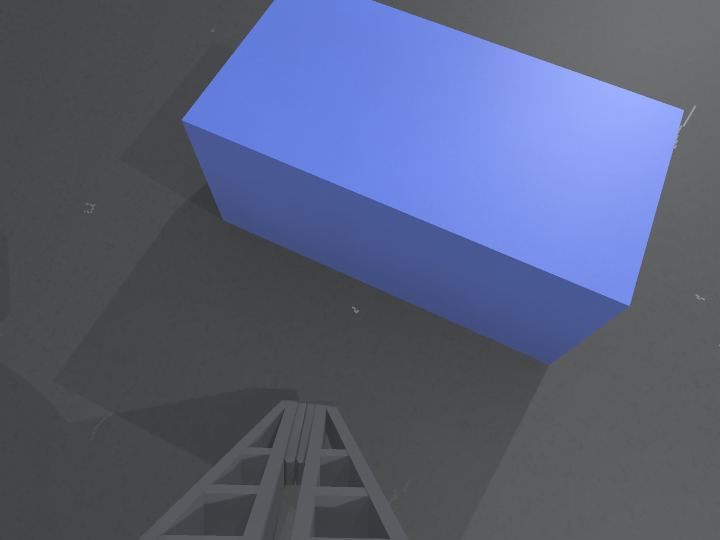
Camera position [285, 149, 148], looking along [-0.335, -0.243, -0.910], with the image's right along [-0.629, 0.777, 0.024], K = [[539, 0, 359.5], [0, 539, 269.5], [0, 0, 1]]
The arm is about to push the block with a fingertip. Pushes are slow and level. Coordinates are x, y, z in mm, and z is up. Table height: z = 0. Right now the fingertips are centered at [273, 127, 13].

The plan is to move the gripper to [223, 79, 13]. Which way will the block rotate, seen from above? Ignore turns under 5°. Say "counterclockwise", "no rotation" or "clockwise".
clockwise

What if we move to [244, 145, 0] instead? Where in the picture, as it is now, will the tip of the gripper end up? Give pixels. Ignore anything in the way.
[430, 379]

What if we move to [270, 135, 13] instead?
[343, 421]

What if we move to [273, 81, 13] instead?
[177, 299]

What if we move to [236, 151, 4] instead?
[466, 366]
